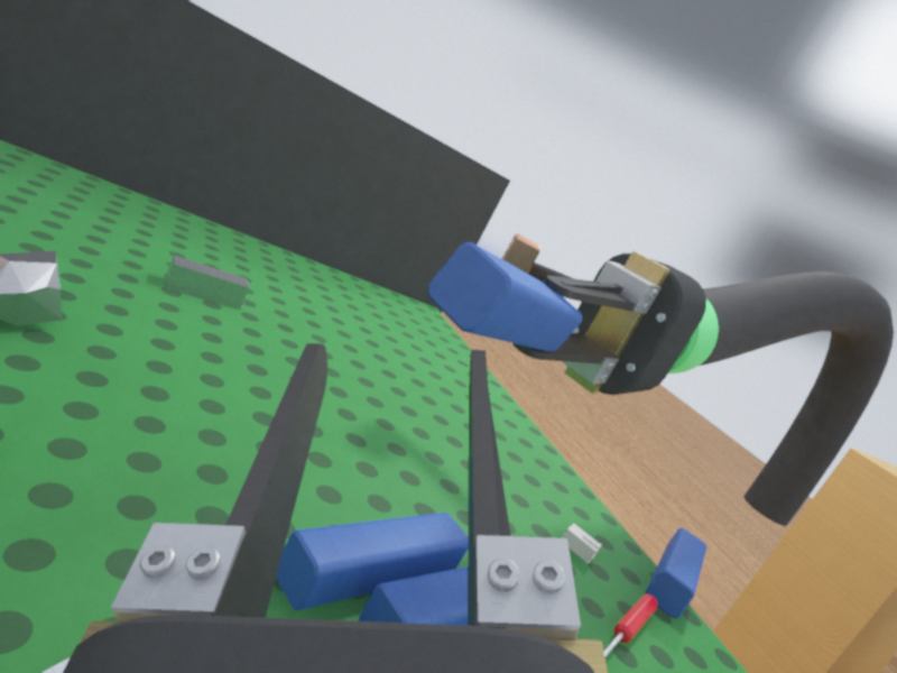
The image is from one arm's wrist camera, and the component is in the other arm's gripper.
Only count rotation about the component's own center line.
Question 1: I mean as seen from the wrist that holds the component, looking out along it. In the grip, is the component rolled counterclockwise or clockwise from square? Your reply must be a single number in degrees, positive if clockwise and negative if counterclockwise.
-10
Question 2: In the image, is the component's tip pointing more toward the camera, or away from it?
Toward
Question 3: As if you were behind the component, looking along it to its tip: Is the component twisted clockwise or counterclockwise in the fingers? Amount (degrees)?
Counterclockwise, 10°
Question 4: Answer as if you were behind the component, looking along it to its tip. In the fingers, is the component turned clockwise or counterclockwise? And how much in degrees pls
Counterclockwise, 10°
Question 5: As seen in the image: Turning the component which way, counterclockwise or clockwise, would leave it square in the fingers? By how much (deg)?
Counterclockwise, 10°
